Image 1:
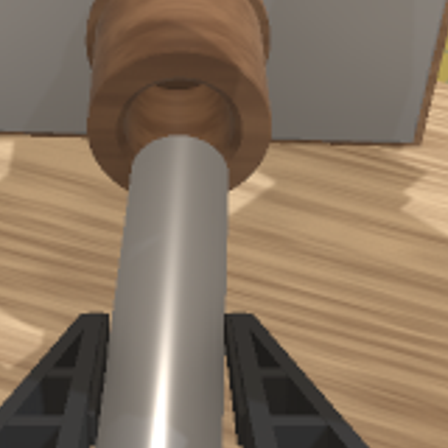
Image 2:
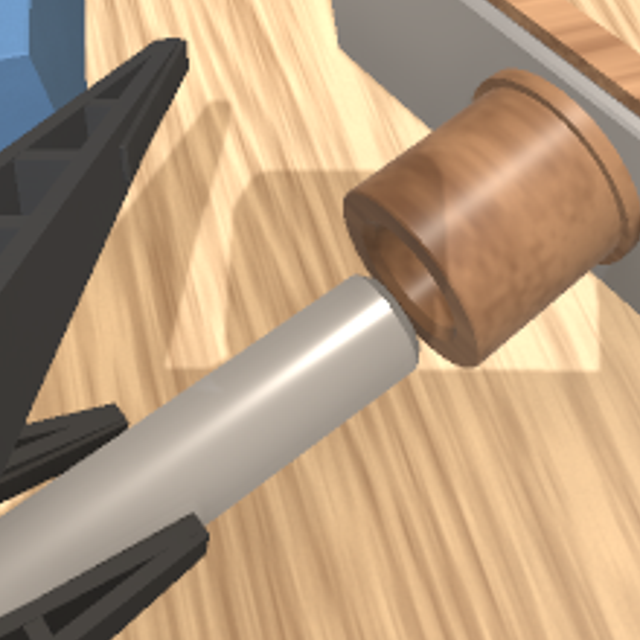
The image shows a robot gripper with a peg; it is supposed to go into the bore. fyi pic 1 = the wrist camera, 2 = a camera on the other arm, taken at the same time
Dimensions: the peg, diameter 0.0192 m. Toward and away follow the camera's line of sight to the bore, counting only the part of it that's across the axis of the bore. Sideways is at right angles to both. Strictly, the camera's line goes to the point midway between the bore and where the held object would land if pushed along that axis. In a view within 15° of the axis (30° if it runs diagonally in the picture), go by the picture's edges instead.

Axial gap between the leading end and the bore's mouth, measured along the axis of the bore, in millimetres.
4.1 mm
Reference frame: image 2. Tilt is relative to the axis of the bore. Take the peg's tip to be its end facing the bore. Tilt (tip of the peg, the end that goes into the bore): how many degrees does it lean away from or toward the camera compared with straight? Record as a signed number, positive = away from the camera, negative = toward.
-2°
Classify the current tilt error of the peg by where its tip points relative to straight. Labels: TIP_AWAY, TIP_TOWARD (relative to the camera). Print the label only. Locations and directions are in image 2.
TIP_TOWARD
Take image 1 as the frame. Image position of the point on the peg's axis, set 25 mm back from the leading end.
(173, 253)
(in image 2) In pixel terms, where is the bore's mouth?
(407, 281)
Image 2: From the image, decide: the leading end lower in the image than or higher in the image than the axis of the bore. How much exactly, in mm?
3.0 mm lower
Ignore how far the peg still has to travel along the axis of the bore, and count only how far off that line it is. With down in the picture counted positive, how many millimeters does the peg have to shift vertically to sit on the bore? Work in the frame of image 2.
-3.0 mm
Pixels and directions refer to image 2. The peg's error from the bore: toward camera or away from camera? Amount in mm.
Away from camera, 5.3 mm.
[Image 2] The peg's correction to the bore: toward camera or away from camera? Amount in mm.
Toward camera, 5.3 mm.
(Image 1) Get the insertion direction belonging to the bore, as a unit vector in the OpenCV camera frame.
[0.00, -0.69, 0.72]
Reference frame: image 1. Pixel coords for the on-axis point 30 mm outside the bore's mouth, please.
(180, 230)
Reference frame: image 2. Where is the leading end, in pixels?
(393, 315)
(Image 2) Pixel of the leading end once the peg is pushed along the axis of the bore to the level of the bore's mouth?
(411, 300)
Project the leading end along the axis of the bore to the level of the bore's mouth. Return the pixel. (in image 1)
(180, 157)
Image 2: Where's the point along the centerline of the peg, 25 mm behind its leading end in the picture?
(270, 402)
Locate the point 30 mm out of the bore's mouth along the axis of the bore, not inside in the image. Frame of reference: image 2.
(263, 394)
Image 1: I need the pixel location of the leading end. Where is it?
(180, 169)
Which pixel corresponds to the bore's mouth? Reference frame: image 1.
(179, 132)
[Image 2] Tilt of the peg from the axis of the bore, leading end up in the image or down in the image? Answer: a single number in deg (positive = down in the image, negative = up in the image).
3
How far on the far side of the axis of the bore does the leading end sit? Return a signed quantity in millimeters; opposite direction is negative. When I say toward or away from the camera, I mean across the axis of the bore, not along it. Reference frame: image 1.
6.1
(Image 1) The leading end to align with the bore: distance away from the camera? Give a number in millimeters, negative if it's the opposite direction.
-6.1
